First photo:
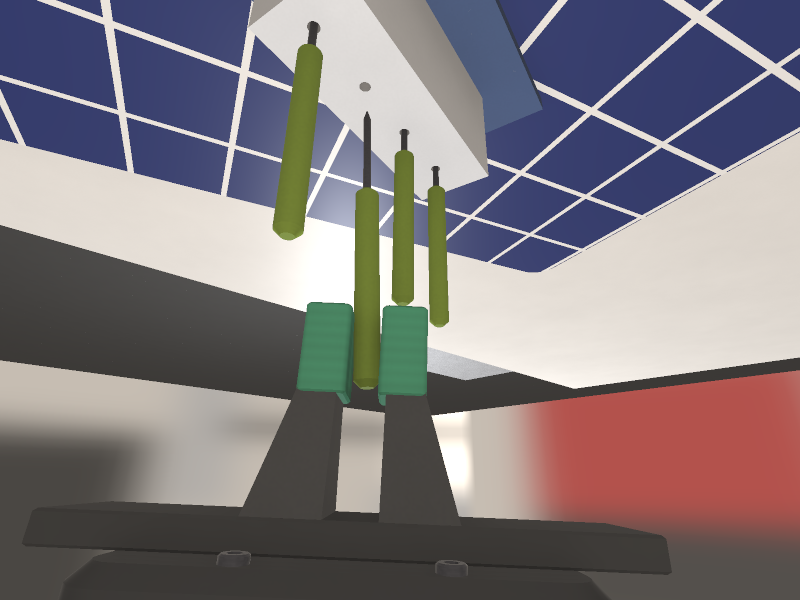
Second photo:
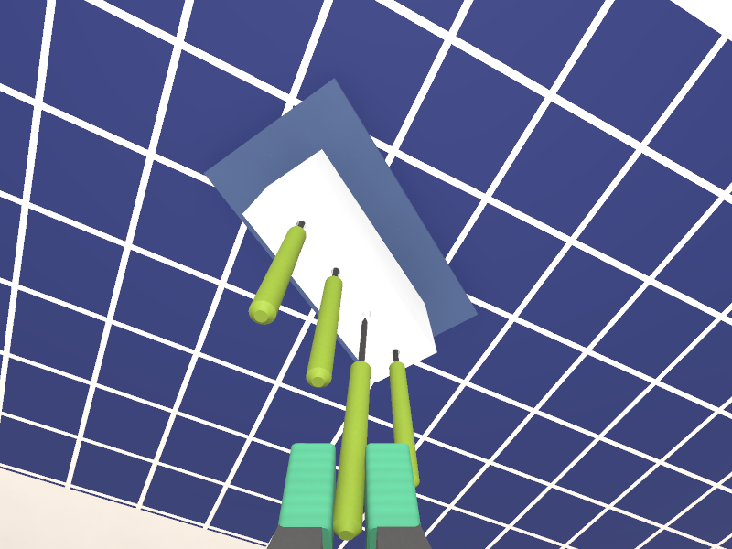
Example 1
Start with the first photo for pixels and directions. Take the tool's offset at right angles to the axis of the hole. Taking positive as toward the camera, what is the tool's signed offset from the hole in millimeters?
-2.3 mm

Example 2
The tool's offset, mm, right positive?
1.0 mm

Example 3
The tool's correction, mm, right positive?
-1.0 mm

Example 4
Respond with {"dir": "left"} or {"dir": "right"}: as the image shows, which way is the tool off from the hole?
{"dir": "right"}

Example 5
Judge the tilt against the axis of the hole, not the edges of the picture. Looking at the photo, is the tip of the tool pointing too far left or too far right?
It's pointing too far left.
